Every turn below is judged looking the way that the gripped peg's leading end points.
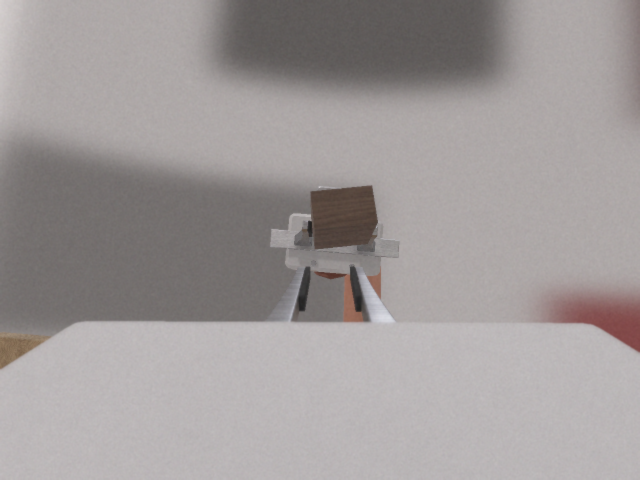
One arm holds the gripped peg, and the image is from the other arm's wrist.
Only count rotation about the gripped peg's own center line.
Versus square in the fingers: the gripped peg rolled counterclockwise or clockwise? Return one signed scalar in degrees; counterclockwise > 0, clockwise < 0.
-11

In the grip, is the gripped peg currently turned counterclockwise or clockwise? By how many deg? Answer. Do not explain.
clockwise, 11°
